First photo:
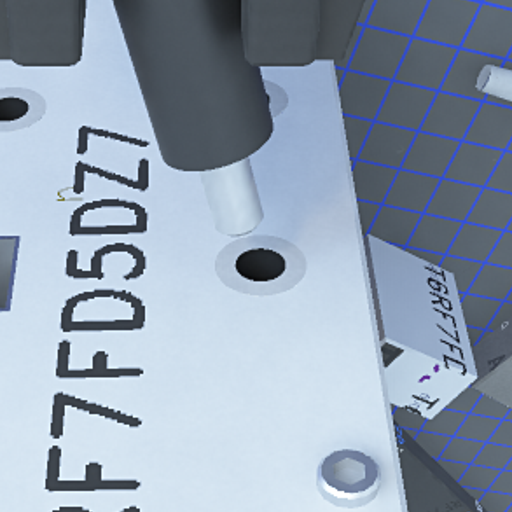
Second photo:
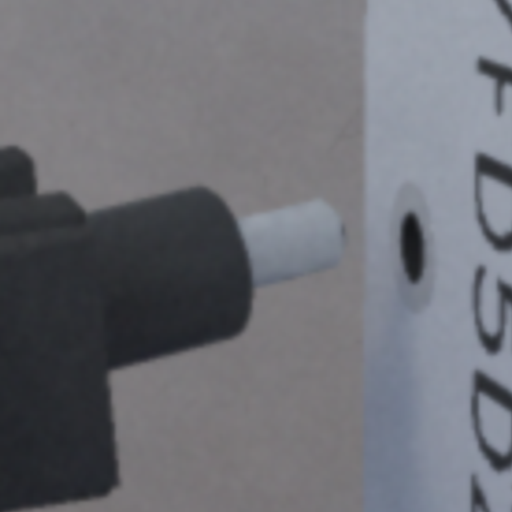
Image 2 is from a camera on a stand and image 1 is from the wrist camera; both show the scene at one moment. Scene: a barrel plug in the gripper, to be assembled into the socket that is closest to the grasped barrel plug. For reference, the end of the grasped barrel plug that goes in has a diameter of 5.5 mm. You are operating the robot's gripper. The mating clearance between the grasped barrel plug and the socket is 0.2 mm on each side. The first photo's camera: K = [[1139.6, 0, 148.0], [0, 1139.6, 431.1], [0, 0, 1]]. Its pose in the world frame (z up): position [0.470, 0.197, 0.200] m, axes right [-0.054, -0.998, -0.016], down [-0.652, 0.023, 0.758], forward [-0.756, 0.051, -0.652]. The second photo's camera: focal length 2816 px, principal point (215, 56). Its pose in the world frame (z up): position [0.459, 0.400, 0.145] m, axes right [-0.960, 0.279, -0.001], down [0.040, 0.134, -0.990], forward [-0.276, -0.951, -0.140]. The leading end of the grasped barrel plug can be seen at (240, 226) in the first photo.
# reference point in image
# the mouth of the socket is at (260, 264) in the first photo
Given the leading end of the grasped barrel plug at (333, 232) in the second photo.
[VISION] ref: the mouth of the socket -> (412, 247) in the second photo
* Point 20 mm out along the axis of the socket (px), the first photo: (264, 117)
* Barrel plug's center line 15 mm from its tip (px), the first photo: (207, 104)
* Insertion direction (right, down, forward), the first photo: [0.05, 0.65, 0.76]
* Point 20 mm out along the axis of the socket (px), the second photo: (174, 262)
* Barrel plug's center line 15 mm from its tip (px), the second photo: (168, 273)
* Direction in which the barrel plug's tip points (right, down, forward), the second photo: [0.86, -0.18, 0.47]
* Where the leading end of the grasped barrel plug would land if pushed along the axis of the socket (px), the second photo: (423, 226)
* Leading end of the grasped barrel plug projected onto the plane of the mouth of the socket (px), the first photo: (240, 278)
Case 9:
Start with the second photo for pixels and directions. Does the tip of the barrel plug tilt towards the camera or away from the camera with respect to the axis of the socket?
Away
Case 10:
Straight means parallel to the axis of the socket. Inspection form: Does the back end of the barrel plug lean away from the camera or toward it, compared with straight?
The back end leans 12° toward the camera.
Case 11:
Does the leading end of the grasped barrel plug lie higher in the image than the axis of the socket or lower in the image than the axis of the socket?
Higher
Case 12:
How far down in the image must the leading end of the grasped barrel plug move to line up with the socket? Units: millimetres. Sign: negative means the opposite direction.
+2
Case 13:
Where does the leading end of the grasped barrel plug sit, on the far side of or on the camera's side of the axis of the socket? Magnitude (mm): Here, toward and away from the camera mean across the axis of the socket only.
3 mm to the camera's side
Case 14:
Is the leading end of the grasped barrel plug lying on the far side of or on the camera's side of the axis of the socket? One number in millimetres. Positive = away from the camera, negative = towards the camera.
-3
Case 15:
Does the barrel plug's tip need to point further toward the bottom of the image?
Yes
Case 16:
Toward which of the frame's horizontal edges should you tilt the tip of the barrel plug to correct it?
Toward the bottom edge
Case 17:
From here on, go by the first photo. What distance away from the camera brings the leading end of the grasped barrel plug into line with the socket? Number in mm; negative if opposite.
+2
